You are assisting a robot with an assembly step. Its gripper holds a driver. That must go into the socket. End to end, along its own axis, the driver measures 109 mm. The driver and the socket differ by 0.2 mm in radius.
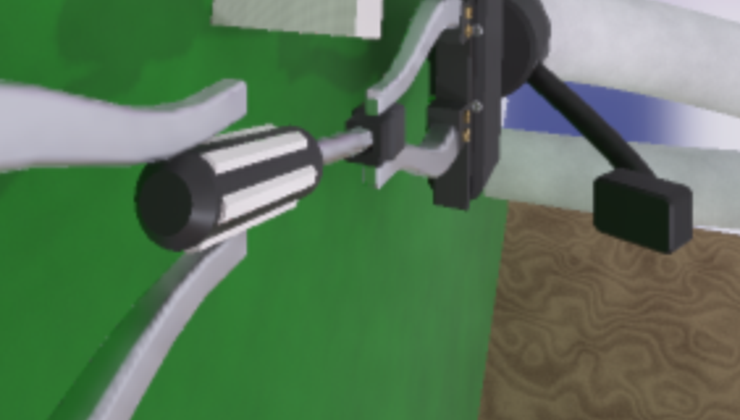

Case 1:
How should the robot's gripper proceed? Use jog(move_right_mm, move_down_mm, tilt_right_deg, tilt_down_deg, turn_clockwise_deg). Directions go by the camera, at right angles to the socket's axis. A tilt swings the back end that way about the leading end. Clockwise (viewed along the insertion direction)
jog(-4.4, 5.7, 0, 10, 17)
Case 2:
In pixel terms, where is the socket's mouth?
(362, 143)
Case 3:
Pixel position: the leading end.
(362, 138)
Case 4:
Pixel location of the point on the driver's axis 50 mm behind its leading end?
(297, 159)
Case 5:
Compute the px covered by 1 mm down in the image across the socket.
3.3
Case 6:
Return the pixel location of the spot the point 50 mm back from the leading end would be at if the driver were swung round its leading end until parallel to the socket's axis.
(294, 196)
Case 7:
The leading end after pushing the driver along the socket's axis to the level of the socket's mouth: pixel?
(376, 126)
